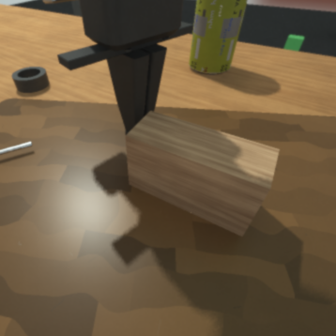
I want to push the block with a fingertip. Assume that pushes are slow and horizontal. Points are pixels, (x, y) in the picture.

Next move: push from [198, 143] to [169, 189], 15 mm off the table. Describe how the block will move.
It slides, and turns counterclockwise by about 40° (seen from above).
